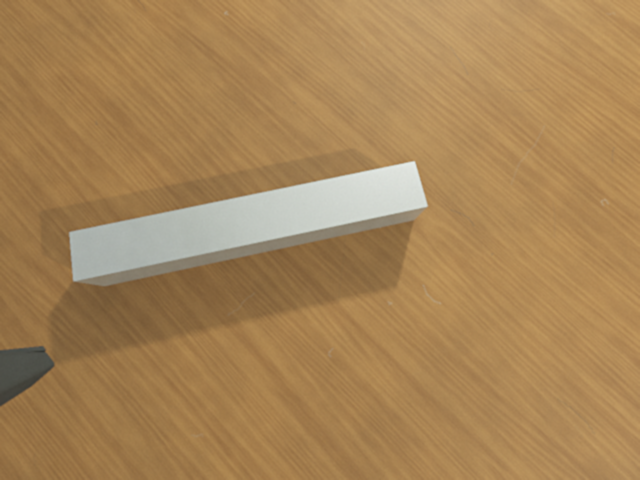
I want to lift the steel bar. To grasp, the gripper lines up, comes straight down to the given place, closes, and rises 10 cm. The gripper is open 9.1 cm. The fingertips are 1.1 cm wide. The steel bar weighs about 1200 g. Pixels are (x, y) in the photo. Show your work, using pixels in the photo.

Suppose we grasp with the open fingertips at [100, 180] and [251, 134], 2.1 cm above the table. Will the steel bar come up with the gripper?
Way in: clear.
Between the pads: nothing. They close 2.5 cm to the side of it.
Answer: No
